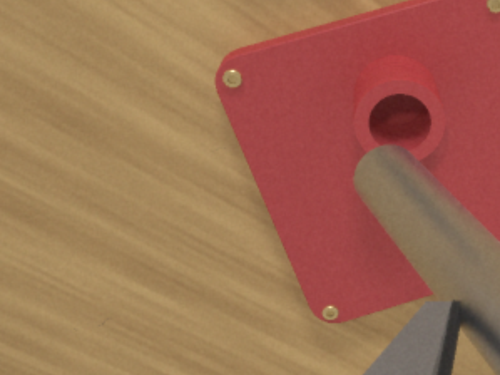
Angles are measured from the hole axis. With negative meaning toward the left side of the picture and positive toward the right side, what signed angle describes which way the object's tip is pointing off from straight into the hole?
-17°

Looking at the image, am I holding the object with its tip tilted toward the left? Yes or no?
Yes

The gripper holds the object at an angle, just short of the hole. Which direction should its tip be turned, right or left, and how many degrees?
Right, 17 degrees

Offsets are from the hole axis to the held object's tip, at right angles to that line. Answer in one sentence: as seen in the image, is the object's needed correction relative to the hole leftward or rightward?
Its needed correction is rightward.

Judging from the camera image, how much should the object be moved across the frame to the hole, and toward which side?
5 mm toward the right

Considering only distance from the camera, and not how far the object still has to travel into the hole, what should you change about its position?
Move it closer to the camera
